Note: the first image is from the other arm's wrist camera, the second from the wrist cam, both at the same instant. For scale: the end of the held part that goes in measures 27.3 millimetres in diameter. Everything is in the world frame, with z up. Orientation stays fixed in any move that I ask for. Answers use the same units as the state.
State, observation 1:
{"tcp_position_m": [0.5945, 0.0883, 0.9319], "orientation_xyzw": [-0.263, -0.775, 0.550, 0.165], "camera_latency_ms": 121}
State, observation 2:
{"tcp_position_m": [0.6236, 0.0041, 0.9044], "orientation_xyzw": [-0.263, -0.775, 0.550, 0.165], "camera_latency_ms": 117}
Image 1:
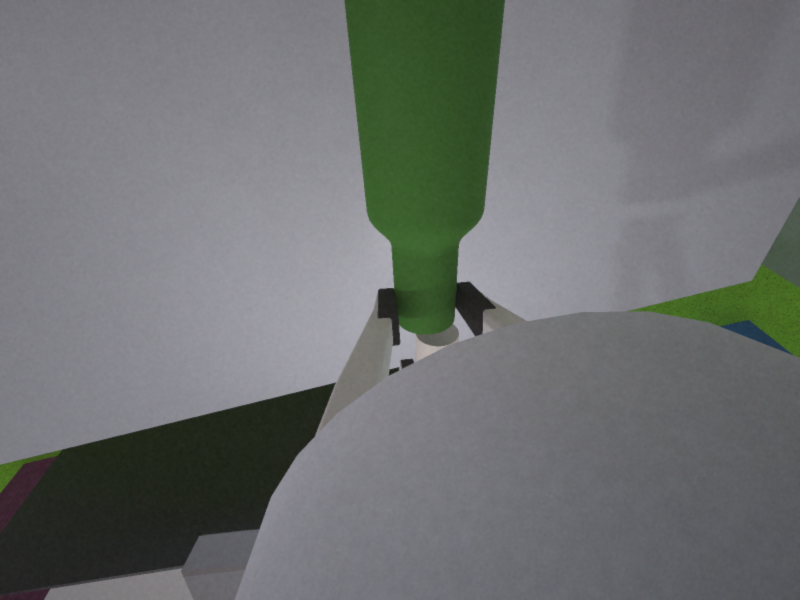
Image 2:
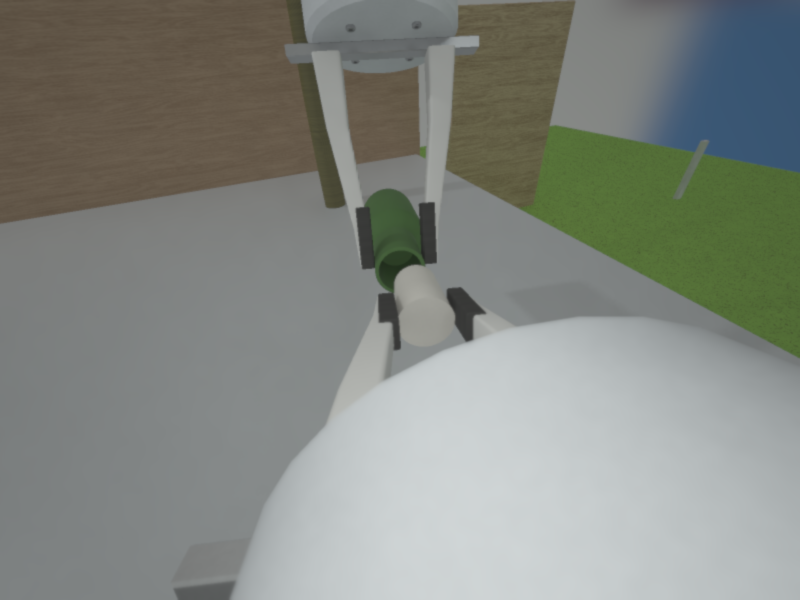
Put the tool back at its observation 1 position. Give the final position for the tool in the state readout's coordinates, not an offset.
[0.5945, 0.0883, 0.9319]
